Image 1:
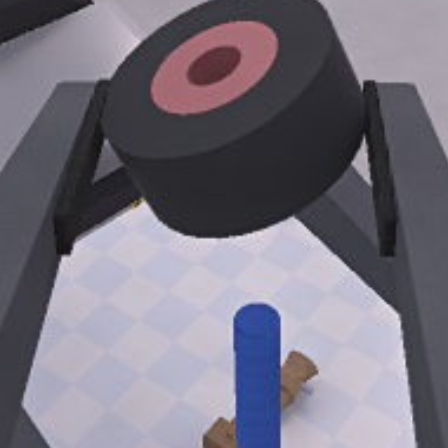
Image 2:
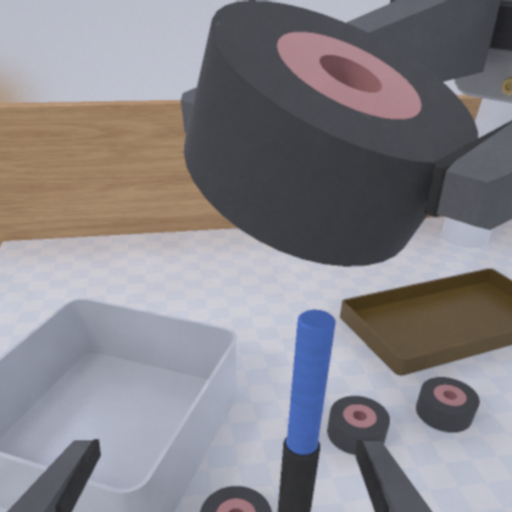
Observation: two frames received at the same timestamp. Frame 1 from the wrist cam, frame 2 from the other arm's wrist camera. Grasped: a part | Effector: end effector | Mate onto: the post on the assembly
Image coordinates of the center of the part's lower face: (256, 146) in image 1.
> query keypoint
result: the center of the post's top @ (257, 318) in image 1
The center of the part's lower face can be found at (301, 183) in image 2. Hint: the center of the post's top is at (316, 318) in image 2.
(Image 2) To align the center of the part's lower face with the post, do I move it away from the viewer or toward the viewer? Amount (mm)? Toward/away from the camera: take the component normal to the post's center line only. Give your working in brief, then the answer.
Image 2: leading end at (301, 183), post at (316, 318)
Image 1: leading end at (256, 146), post at (257, 318)
Let g be the gap along the axis, d the offset away from image 2's camera, and s the offset to the right in image 2
s ≈ -5.6 mm
In image 2 it looks 22.8 mm out along the axis: 0.84 g + 0.54 d + 0.02 s = 22.8
In image 1 it looks 28.2 mm out along the axis: 0.67 g - 0.6 d - 0.43 s = 28.2
Solving: g = 32.0 mm, d = -7.3 mm
Answer: away, 7.3 mm

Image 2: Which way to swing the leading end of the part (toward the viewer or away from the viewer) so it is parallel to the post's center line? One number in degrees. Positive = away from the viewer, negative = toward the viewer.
-12

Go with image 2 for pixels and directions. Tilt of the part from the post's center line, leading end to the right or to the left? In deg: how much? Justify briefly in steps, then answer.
Leading end at (301, 183)
10 mm back along its center line: (325, 130)
If it were straight, that would be at (306, 121)
The difference has a component of 20.0 px to the right
At about 6.29 px/mm, that's 20.0 / 6.29 = 3.2 mm
Its top leans asin(3.2 / 10) = 19° that way, so its leading end points to the left
Answer: left, 19°

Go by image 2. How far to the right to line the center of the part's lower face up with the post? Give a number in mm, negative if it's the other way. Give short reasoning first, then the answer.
Leading end at (301, 183), post at (316, 318)
Gap along the axis ≈ 31.9 mm
Pushed straight on, it lands at (289, 334)
Its miss has a component of 25.6 px to the left
Scale that way ≈ 4.59 px/mm
Offset = 25.6 / 4.59 = 5.6 mm
Answer: +5.6
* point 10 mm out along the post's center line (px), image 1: (256, 277)
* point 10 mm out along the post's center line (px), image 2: (321, 278)
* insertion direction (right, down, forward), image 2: [-0.02, 0.78, 0.63]
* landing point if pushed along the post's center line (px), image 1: (258, 280)
